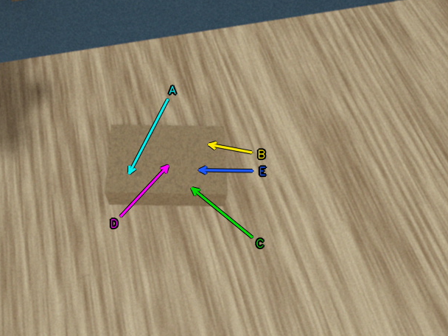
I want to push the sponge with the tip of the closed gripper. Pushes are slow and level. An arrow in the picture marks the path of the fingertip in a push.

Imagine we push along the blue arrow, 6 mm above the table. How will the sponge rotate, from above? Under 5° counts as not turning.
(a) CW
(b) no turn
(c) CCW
b
